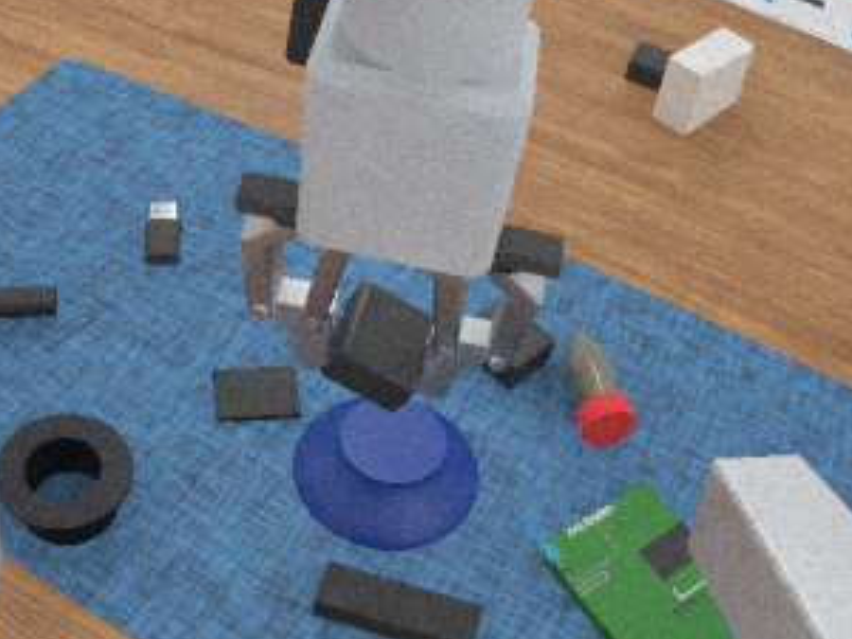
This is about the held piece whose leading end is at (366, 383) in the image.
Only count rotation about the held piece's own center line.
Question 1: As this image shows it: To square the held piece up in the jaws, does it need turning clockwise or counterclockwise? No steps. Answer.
counterclockwise
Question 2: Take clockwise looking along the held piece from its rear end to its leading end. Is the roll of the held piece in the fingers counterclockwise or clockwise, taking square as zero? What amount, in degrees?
counterclockwise, 21 degrees
